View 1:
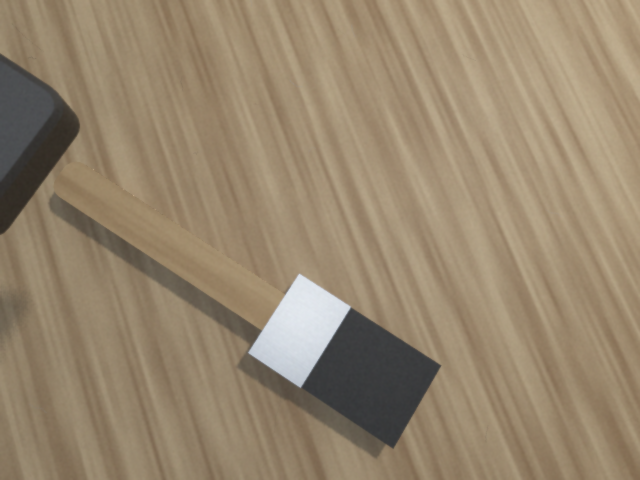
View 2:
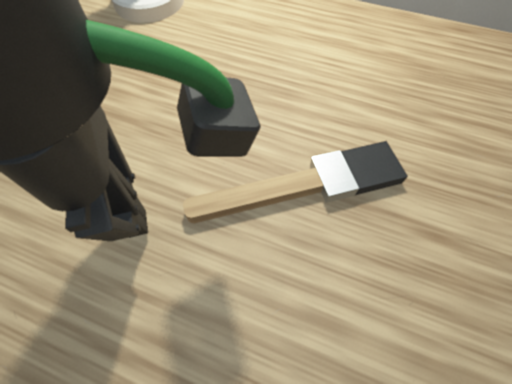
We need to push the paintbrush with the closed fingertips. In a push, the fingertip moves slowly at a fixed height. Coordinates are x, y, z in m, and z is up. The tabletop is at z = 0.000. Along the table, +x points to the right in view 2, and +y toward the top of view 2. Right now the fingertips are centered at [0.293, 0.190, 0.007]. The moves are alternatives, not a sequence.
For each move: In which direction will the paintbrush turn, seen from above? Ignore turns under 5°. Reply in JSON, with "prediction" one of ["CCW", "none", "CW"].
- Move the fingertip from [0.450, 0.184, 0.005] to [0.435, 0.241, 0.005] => {"prediction": "CCW"}
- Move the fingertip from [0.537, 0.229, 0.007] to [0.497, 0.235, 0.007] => {"prediction": "none"}
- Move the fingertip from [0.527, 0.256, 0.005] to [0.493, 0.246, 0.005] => {"prediction": "none"}
